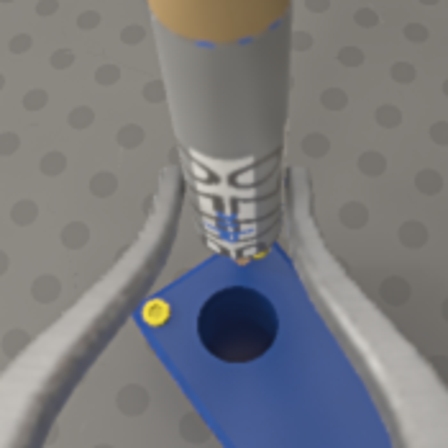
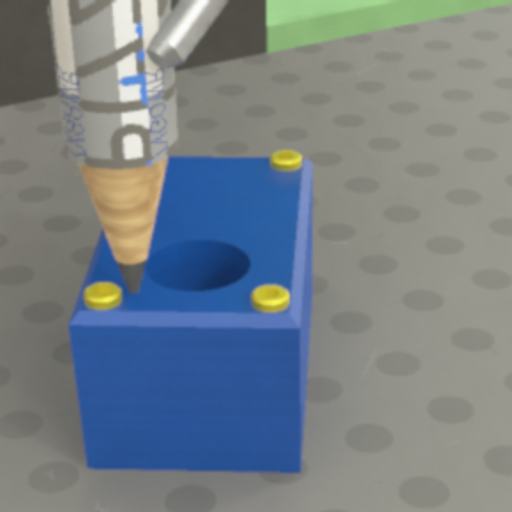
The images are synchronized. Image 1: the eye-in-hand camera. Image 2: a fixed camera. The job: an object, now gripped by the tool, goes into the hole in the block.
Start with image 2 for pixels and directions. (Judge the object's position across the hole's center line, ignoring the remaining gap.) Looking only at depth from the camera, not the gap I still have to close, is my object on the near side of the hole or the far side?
It's on the near side.
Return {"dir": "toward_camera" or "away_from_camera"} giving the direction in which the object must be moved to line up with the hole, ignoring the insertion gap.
{"dir": "away_from_camera"}
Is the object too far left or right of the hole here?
left
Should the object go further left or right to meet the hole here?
right
